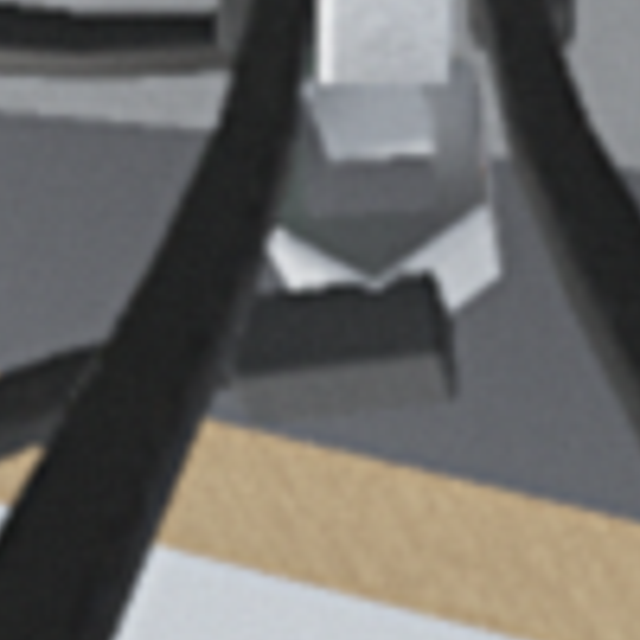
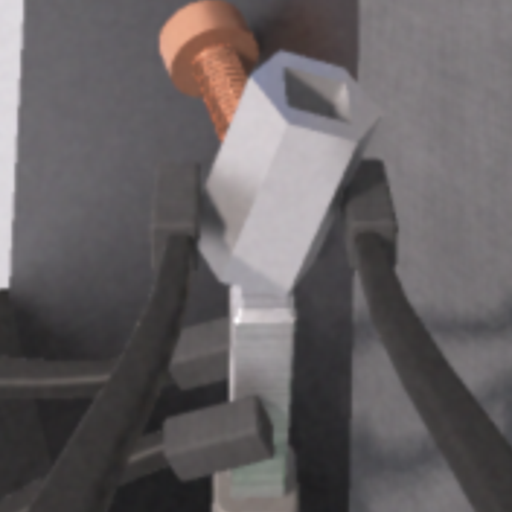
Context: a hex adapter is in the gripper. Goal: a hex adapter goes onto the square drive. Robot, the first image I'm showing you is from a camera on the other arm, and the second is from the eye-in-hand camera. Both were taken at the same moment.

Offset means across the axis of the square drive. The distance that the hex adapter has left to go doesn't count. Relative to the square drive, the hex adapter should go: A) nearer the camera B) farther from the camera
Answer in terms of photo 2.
B
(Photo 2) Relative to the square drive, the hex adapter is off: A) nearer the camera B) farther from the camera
A
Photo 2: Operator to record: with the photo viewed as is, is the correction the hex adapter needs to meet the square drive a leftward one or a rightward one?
Rightward
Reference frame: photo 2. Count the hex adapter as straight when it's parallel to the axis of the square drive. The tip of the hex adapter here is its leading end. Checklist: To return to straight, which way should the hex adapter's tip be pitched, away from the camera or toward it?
The tip should be pitched 7° away from the camera.
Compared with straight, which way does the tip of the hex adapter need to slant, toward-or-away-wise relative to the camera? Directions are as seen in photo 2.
Away from the camera
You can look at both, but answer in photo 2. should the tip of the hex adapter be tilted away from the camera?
yes
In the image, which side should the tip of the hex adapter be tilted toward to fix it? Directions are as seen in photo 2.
Right
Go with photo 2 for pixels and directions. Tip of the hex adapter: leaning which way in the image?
Left
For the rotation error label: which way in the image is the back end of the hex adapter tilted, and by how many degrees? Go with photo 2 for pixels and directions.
Right, 17°
